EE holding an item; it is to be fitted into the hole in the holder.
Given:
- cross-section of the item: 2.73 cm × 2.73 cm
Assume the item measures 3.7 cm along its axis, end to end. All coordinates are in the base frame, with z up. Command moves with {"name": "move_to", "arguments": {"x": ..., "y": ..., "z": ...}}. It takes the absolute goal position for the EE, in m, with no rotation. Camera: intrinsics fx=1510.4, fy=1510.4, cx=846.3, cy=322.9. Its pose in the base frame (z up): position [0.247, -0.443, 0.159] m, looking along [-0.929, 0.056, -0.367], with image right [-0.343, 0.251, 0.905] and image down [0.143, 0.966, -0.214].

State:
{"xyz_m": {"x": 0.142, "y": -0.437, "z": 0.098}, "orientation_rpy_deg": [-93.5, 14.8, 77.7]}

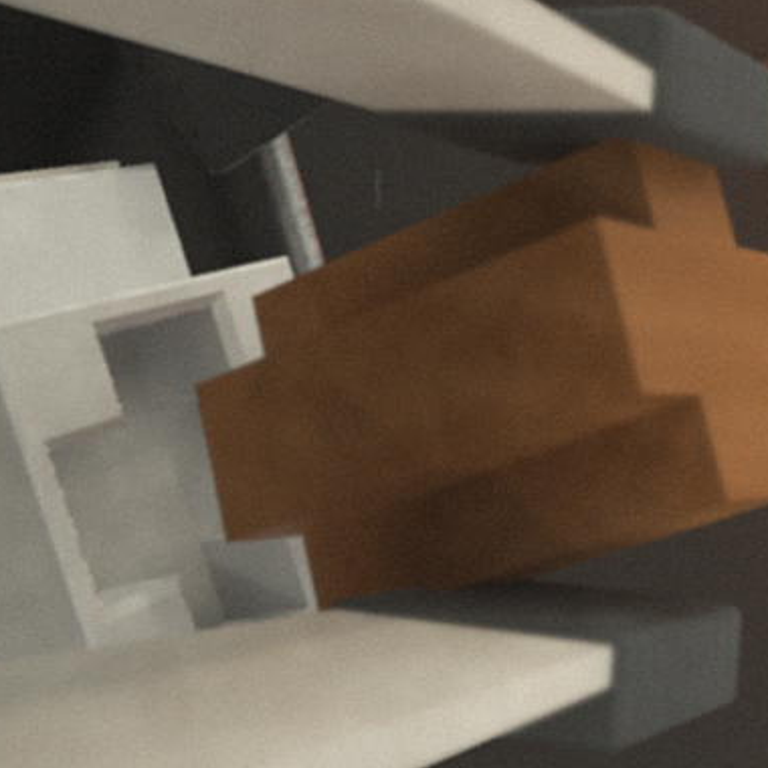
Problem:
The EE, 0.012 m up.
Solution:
{"name": "move_to", "arguments": {"x": 0.142, "y": -0.437, "z": 0.110}}

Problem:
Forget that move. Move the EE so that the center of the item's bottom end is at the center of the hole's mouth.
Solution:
{"name": "move_to", "arguments": {"x": 0.144, "y": -0.438, "z": 0.087}}
